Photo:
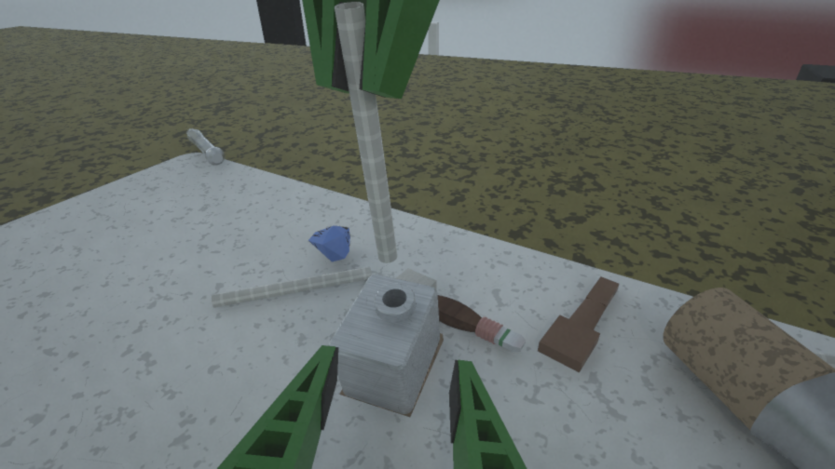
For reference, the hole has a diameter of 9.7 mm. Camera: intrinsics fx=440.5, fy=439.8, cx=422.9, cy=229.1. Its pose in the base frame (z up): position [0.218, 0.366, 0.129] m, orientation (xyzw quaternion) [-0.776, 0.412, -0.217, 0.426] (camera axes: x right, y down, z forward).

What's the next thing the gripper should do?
It's lined up and straight, so push it straight in.
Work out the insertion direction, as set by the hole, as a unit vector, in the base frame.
[0.13, 0.03, -0.99]
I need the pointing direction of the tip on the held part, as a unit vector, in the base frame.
[0.13, 0.03, -0.99]
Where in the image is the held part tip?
(387, 256)
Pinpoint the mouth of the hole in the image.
(394, 298)
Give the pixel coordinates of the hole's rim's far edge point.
(393, 289)
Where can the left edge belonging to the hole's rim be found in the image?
(382, 300)
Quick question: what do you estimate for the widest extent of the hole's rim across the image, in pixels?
25
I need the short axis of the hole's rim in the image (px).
18
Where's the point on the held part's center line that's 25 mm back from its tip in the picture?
(379, 200)
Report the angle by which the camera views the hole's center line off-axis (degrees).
41
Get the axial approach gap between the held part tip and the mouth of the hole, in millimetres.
22.8
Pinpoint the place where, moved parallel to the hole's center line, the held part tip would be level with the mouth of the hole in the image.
(394, 298)
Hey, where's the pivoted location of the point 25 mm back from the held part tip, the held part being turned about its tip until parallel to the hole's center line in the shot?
(379, 200)
